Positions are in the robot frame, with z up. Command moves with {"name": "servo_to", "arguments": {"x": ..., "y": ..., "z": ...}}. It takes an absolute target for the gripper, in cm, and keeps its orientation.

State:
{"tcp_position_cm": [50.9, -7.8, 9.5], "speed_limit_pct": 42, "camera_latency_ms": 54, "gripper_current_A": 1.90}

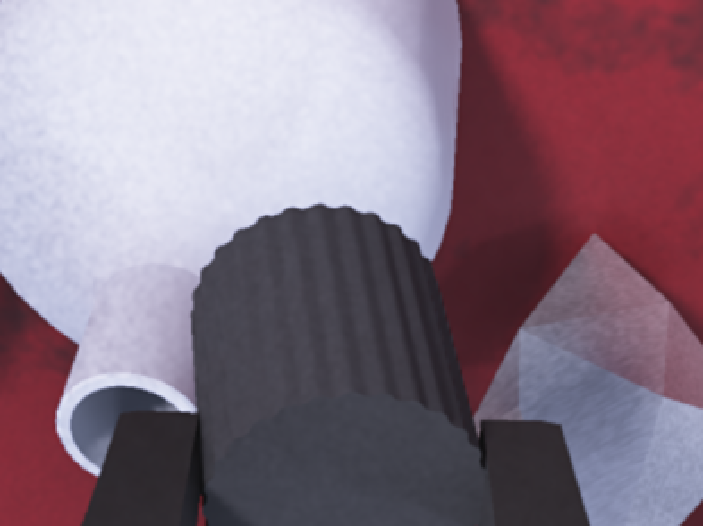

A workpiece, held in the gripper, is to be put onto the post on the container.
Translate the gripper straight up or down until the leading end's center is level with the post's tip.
{"name": "servo_to", "arguments": {"x": 50.9, "y": -7.8, "z": 9.3}}

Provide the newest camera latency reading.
54 ms

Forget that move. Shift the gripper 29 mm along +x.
{"name": "servo_to", "arguments": {"x": 53.8, "y": -7.8, "z": 9.5}}
